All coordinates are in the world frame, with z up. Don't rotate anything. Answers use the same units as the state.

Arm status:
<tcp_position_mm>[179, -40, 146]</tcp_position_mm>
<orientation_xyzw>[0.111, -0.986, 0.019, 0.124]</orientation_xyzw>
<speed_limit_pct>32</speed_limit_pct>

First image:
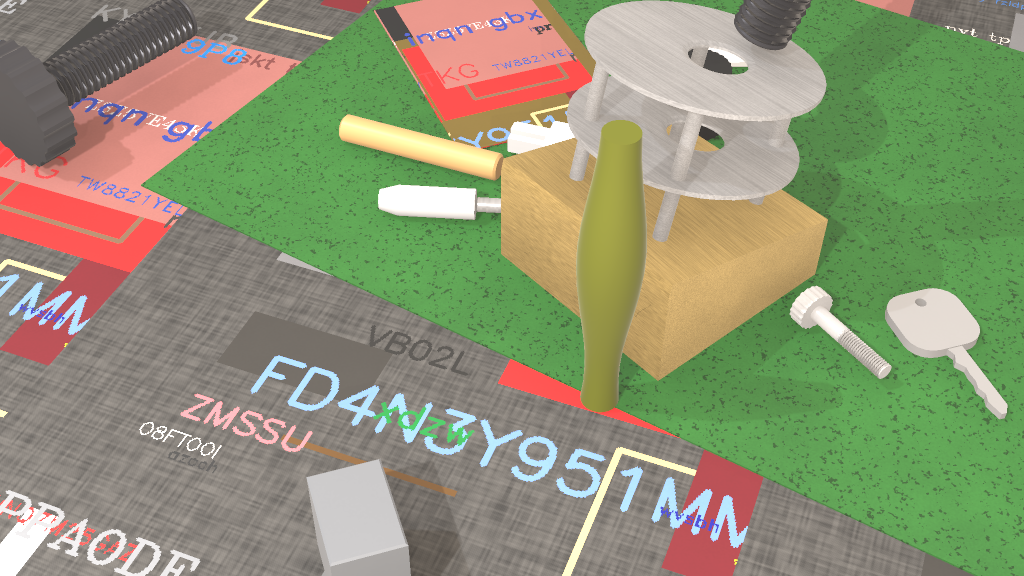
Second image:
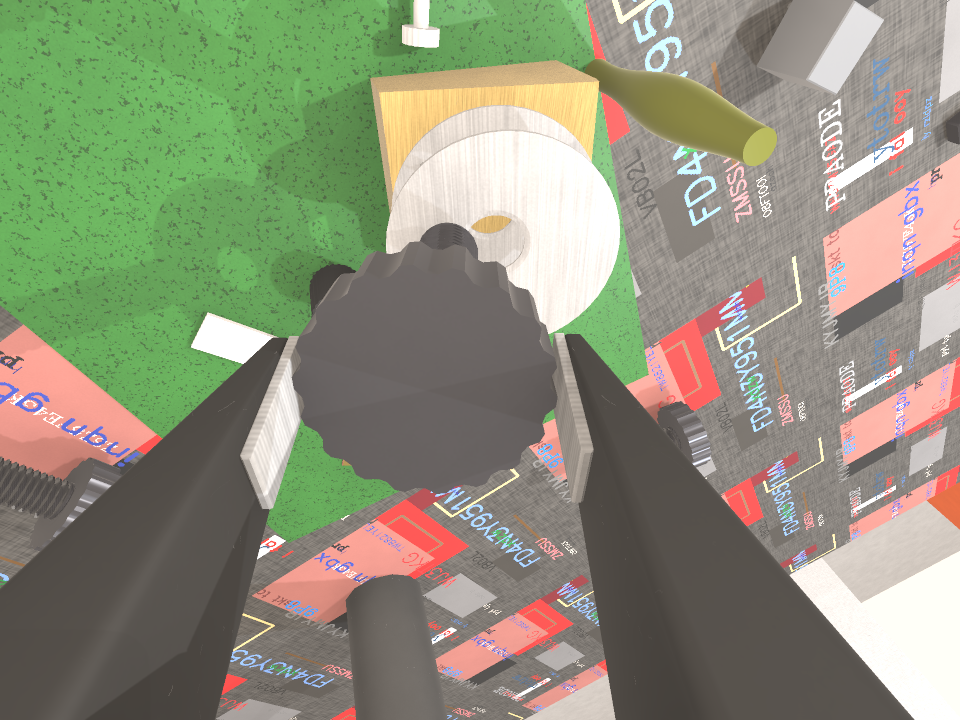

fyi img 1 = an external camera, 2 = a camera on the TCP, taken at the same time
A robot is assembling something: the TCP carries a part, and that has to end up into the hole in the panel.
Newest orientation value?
[0.111, -0.986, 0.019, 0.124]
